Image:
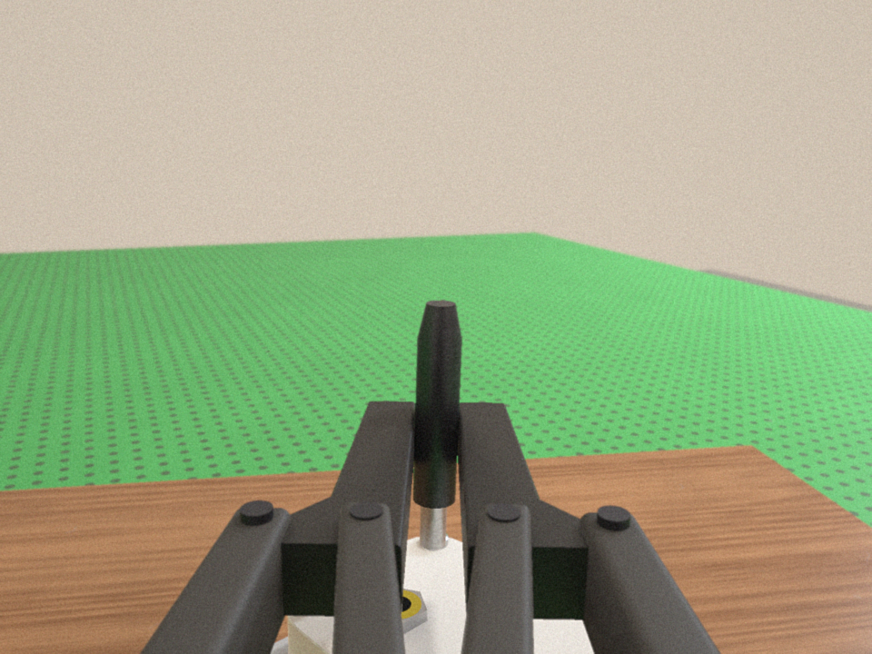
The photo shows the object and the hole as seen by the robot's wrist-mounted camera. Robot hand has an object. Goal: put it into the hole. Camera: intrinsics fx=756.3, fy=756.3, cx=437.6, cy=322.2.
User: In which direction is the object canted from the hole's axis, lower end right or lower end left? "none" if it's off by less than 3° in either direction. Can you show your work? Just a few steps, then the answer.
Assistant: Lower end at (432, 546)
50 mm back along its center line: (440, 313)
If it were straight, that would be at (437, 313)
The difference has a component of 3.5 px right
At about 5.19 px/mm, that's 3.5 / 5.19 = 0.7 mm
Its top leans asin(0.7 / 50) = 1° that way, so its lower end points left
=> none
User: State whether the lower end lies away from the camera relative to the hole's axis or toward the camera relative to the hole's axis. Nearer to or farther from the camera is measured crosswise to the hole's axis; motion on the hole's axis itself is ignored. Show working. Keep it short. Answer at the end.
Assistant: Lower end at (432, 546), hole at (396, 604)
Gap along the axis ≈ 8.9 mm
Pushed straight in, it lands at (431, 584)
Its miss has a component of 19.8 px away from the camera
Scale that way ≈ 2.86 px/mm
Offset = 19.8 / 2.86 = 6.9 mm
=> Away
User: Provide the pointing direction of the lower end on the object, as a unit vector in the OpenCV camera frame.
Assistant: [-0.03, 0.97, 0.24]
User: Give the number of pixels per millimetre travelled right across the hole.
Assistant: 4.9
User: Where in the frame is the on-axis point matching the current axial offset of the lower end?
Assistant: (397, 564)
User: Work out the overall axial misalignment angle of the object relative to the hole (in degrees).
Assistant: 1
